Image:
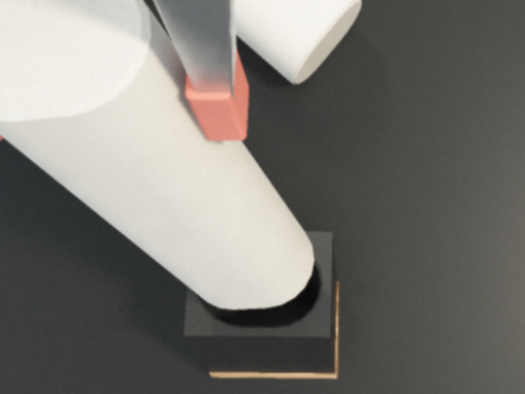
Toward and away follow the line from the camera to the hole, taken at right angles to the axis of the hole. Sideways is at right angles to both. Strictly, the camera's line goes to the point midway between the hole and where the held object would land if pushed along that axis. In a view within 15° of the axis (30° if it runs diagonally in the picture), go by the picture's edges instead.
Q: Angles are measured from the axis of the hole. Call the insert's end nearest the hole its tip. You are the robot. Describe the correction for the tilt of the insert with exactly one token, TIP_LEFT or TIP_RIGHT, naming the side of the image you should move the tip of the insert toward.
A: TIP_LEFT

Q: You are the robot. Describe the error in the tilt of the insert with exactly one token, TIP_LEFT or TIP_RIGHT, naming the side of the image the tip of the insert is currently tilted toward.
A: TIP_RIGHT
